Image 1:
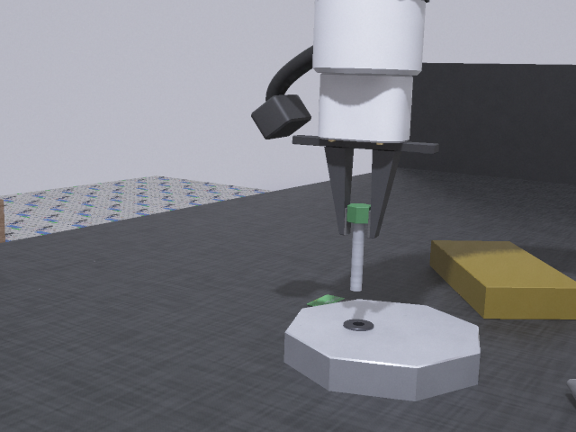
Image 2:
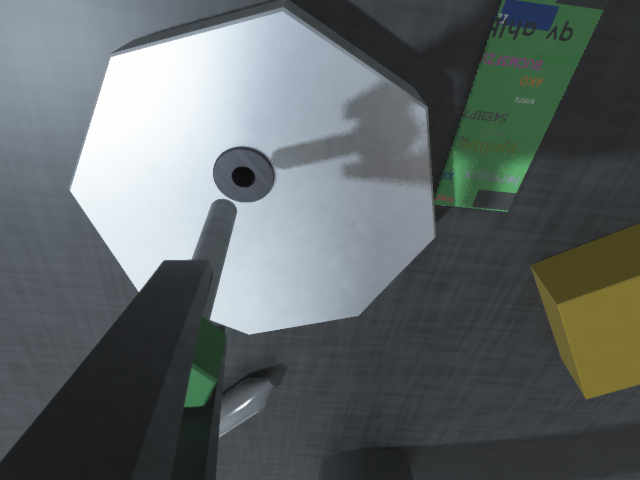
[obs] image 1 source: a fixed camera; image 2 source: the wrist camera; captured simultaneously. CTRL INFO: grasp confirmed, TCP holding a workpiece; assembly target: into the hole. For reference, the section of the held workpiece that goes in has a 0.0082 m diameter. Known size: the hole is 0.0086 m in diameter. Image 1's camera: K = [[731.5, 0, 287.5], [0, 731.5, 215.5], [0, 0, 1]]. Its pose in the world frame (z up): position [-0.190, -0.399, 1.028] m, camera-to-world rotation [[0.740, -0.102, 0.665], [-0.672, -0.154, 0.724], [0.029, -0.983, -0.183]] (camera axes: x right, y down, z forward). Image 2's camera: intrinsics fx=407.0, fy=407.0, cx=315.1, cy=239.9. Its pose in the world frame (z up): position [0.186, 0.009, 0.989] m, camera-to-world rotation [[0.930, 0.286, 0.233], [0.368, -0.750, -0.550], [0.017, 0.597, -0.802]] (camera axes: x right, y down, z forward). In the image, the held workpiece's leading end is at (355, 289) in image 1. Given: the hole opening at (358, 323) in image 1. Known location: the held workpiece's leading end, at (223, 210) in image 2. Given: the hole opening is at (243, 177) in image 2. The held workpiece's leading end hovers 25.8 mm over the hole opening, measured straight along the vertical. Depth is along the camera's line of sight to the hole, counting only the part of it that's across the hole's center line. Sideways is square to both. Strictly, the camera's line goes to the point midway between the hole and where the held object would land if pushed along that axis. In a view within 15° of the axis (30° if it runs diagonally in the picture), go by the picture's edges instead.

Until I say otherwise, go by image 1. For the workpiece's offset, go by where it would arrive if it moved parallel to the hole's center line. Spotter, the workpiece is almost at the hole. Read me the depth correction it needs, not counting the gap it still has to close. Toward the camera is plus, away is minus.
-1.6 mm
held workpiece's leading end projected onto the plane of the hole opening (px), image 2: (235, 171)
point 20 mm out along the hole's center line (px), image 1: (359, 297)
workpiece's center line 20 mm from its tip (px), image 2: (211, 250)
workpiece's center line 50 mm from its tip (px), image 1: (359, 220)
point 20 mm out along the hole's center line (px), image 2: (235, 206)
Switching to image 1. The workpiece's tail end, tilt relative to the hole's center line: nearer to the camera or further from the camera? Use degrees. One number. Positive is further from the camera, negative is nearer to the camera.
0
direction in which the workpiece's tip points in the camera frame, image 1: [-0.03, 0.98, 0.18]
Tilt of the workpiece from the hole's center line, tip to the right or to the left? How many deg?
0°
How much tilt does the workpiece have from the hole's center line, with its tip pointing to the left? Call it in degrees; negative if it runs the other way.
0
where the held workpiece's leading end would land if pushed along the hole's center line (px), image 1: (354, 324)
